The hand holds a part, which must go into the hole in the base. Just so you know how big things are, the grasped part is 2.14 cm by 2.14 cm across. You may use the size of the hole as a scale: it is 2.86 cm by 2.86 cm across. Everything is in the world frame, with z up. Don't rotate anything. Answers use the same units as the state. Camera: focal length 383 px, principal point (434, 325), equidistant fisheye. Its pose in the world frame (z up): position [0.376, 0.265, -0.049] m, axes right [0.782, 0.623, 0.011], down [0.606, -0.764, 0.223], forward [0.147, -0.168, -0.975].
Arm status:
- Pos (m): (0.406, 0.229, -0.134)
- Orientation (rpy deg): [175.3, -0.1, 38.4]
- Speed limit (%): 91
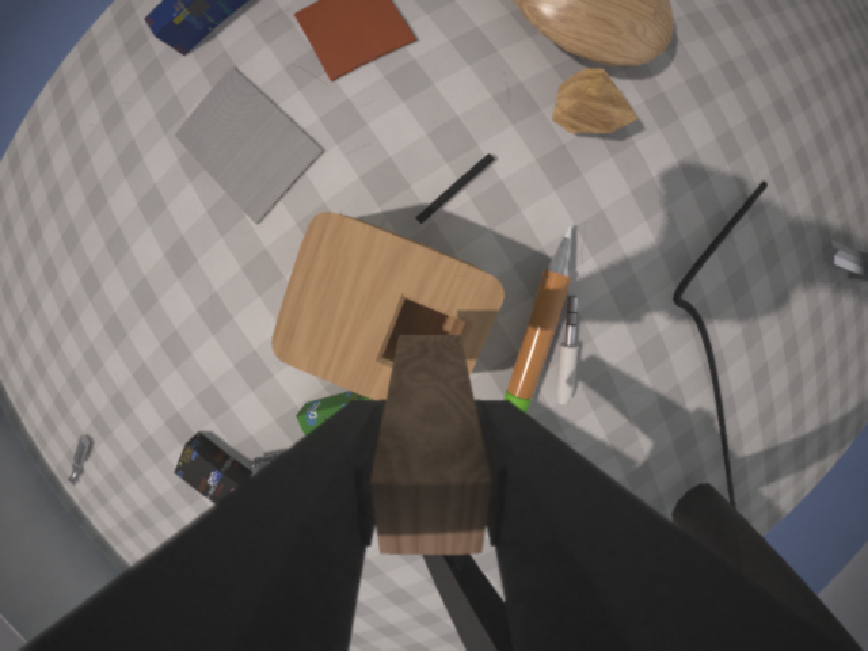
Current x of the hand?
0.406 m

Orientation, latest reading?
[175.3, -0.1, 38.4]

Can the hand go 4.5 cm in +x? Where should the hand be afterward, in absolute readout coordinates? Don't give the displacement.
(0.451, 0.229, -0.134)

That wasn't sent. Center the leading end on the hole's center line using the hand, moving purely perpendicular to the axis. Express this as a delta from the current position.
(-0.002, -0.002, 0.000)
